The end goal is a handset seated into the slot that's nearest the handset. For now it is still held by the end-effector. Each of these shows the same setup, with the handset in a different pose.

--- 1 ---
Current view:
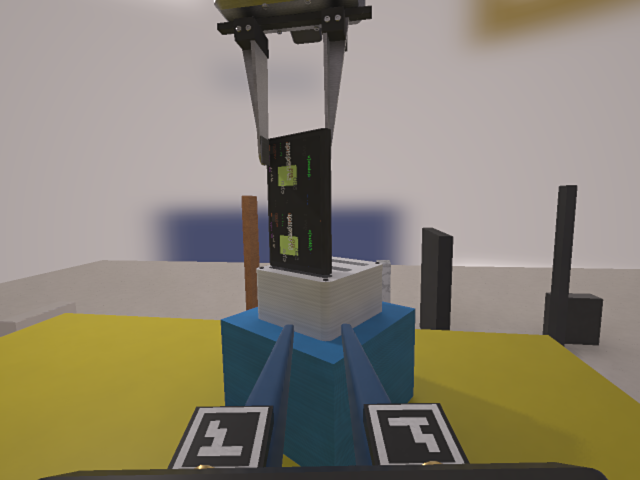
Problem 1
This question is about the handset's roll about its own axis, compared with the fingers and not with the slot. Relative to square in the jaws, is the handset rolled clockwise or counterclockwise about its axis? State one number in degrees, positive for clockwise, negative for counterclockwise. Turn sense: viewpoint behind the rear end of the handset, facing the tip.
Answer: +30

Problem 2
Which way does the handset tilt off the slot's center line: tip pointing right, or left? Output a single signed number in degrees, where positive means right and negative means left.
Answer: 0
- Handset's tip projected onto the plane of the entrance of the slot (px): (298, 271)
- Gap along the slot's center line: 2 mm

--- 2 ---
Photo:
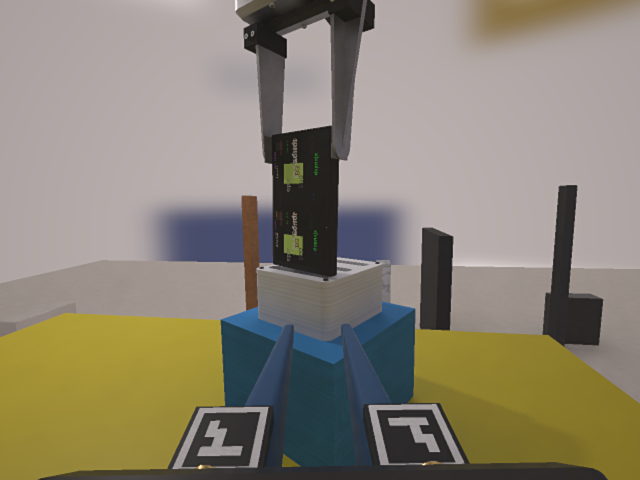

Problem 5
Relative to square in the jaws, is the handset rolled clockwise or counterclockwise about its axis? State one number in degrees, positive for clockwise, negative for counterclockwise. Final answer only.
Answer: +2

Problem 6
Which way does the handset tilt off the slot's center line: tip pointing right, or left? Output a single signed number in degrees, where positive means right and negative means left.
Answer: -2
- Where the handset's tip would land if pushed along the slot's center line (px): (302, 272)
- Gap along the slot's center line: 3 mm

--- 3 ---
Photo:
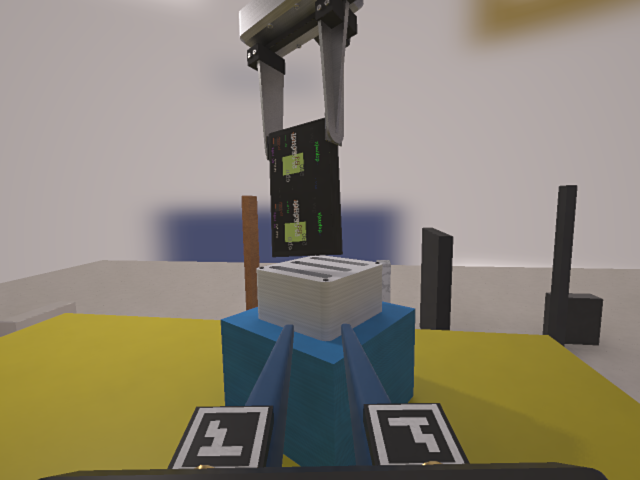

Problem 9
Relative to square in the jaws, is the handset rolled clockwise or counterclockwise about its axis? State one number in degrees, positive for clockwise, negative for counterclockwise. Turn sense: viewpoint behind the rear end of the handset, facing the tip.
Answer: -10

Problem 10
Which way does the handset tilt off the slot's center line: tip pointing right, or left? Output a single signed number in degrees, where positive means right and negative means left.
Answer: +1
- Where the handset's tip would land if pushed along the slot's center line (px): (305, 272)
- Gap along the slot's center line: 15 mm

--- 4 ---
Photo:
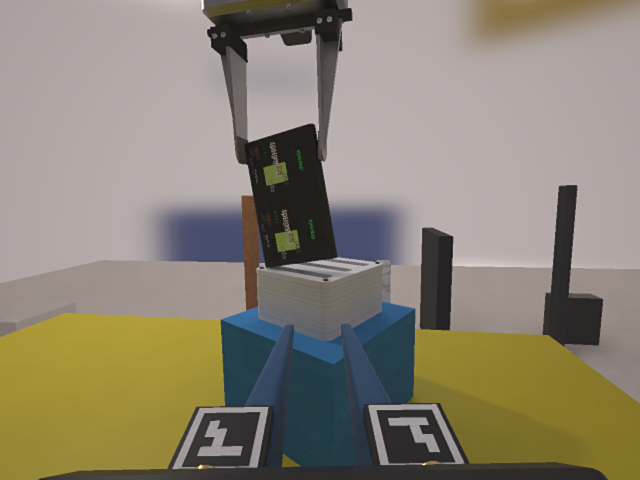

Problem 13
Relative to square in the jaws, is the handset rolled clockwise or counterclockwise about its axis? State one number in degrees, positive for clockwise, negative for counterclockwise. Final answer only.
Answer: +8

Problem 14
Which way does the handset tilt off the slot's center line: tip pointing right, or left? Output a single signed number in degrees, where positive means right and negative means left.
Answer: +9
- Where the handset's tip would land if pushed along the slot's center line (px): (300, 270)
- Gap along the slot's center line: 7 mm
